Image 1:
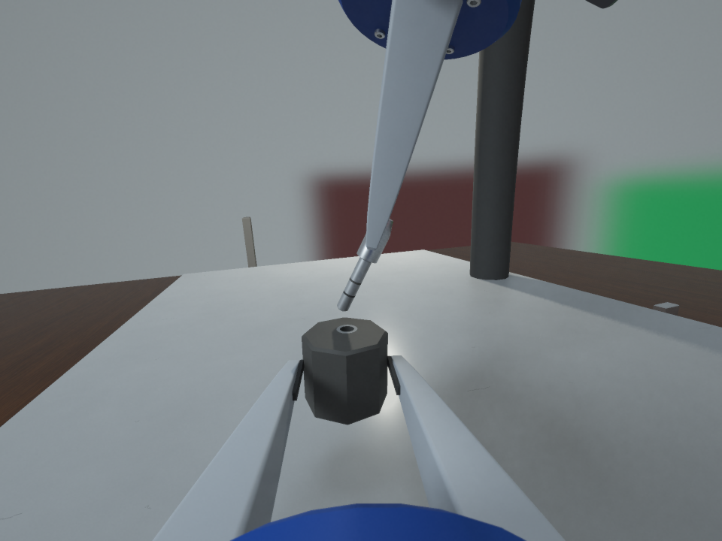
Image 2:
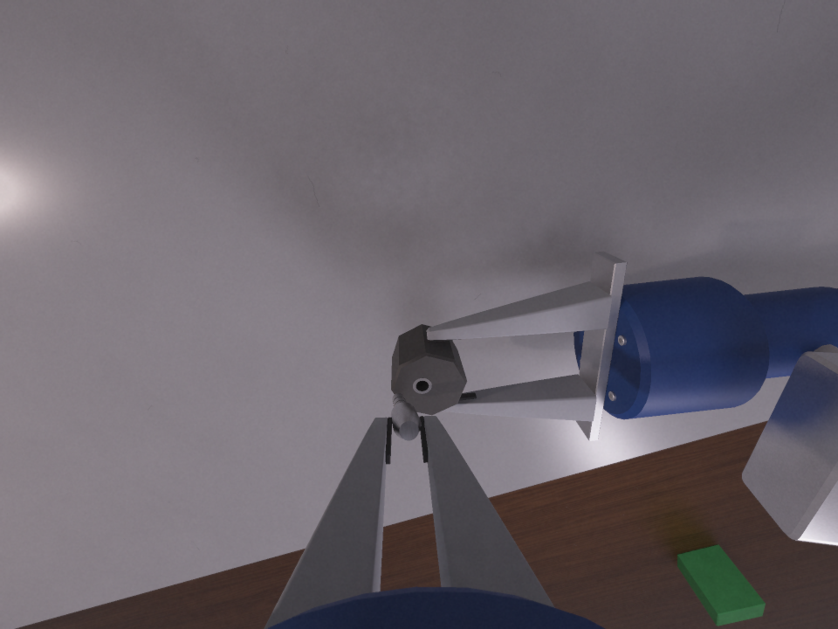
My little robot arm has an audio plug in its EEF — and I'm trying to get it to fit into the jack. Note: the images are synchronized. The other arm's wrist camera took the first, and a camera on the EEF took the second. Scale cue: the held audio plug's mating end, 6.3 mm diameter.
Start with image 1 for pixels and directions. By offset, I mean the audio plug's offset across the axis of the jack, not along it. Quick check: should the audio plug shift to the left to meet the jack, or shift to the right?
It should shift to the right.

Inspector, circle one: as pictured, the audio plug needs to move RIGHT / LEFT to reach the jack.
Right

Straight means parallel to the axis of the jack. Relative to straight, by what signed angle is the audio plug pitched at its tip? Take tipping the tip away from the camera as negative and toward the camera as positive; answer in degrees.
-8°

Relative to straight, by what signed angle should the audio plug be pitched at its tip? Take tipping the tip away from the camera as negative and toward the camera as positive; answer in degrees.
+8°

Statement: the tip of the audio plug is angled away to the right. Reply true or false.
false

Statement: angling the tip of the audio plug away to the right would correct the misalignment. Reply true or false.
true

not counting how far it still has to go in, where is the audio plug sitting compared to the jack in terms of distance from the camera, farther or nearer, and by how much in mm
farther, 12.7 mm
